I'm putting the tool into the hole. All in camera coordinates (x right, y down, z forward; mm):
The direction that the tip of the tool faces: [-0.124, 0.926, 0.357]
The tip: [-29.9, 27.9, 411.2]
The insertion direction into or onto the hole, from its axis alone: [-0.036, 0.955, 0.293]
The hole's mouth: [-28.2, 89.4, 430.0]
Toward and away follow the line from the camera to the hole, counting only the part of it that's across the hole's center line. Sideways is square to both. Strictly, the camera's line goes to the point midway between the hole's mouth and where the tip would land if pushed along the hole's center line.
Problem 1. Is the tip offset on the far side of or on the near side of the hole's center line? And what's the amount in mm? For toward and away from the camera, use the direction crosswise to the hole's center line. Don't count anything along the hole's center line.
0 mm
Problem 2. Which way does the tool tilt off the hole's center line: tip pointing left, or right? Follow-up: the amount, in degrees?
Left, 5°
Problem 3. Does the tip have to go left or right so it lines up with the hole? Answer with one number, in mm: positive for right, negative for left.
+4
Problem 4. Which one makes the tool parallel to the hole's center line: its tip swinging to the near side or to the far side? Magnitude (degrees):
Near side, 4°
